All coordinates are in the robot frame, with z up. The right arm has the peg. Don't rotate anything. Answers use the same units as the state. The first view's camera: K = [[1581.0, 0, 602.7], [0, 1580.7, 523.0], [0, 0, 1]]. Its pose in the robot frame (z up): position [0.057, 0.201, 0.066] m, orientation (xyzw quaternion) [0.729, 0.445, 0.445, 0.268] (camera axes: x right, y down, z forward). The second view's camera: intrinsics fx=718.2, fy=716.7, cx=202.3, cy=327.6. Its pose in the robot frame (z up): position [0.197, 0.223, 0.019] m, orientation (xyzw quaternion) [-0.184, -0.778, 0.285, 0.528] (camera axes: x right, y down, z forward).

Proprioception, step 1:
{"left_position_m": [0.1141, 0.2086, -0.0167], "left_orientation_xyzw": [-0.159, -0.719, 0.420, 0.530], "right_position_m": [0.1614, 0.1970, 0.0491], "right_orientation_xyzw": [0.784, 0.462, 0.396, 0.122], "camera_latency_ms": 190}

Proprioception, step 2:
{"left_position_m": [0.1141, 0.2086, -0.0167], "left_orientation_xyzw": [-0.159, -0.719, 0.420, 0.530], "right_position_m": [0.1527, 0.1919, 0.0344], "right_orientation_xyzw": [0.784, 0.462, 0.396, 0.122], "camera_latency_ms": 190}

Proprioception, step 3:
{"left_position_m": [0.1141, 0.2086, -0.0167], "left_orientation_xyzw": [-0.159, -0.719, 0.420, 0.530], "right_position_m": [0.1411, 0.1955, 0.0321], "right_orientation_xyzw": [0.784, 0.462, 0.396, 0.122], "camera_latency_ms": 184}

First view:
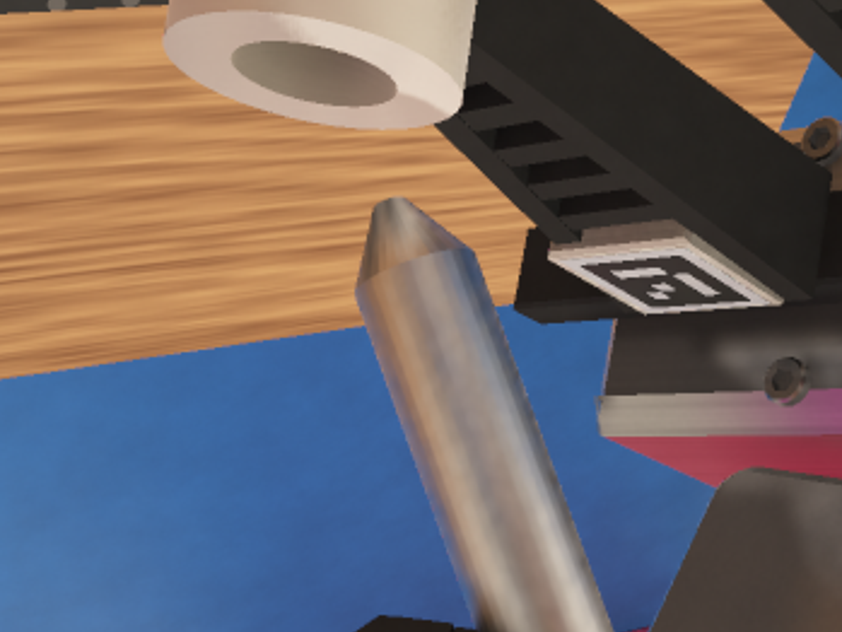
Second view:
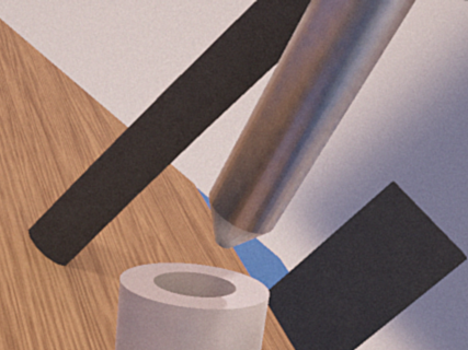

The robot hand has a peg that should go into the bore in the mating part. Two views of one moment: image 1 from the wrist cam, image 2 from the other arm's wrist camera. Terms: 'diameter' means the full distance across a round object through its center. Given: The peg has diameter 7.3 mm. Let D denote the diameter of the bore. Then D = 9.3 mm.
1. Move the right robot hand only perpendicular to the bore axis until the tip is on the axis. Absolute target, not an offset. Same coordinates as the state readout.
[0.1380, 0.1916, 0.0304]
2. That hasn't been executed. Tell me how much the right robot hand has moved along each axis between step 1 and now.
[-0.0203, -0.0015, -0.0170]
